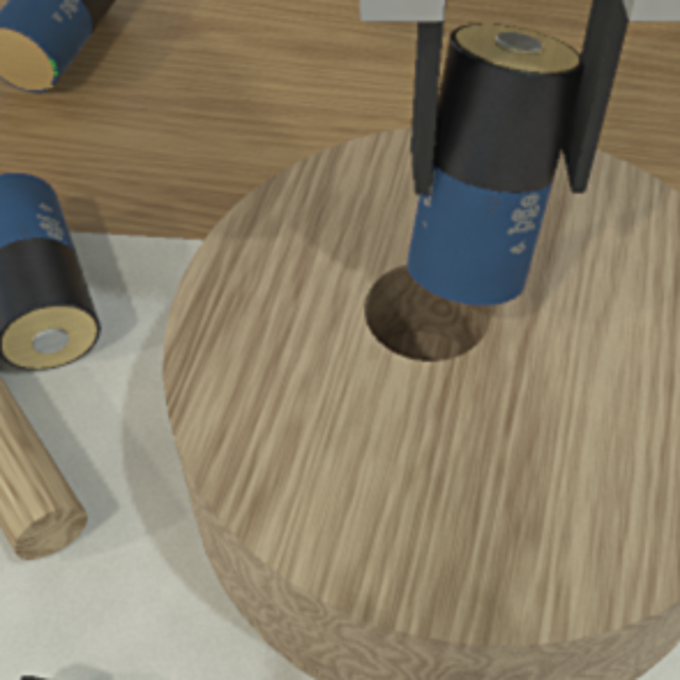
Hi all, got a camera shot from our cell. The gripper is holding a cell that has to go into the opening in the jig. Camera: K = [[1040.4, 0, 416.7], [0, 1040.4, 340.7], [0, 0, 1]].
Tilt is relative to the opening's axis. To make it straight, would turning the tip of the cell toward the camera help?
No
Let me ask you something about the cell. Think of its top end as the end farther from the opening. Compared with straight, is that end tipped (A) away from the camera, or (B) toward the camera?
A
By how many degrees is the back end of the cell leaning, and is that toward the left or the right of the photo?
5°, toward the right.
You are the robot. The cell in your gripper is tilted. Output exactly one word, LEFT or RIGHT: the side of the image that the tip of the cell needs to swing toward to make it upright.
RIGHT
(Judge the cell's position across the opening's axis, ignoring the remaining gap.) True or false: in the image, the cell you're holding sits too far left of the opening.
False
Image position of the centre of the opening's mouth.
(427, 310)
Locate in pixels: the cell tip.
(465, 273)
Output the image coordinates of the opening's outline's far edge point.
(433, 262)
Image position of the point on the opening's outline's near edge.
(421, 361)
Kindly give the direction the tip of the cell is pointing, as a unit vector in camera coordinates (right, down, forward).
[-0.17, 0.81, 0.56]
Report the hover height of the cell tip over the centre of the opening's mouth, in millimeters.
14 mm
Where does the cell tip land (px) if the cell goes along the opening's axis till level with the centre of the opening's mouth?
(460, 312)
